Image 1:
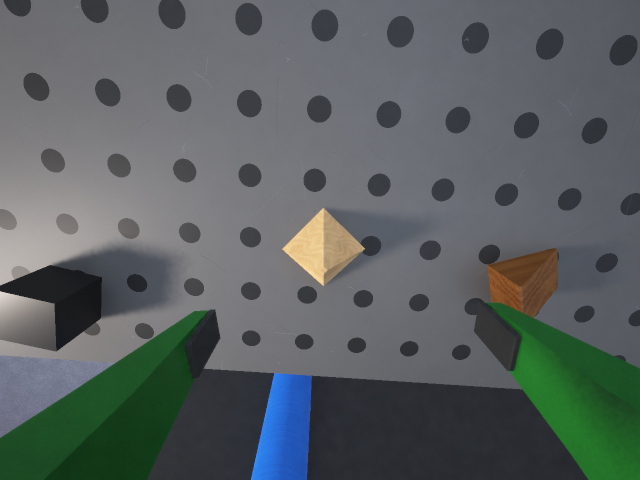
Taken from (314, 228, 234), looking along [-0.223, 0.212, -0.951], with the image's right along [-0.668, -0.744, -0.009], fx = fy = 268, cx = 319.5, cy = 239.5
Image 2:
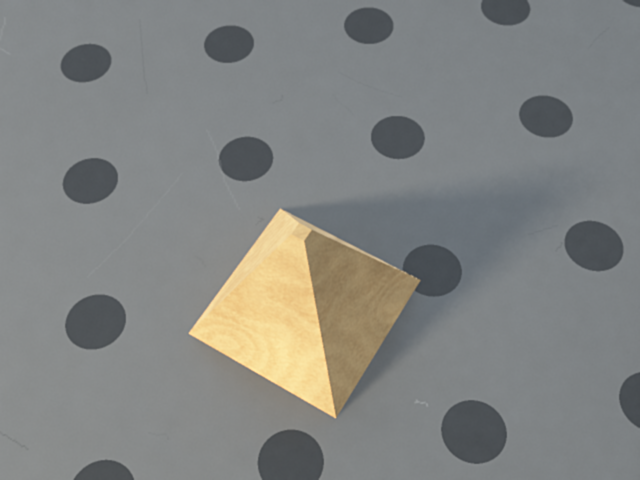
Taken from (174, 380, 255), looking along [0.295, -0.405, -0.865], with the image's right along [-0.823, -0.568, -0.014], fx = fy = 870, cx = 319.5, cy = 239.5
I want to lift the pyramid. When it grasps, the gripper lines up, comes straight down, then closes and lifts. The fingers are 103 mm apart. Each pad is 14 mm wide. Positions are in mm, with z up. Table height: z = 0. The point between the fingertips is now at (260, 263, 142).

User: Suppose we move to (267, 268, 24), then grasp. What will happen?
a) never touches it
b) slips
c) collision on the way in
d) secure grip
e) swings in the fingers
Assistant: b
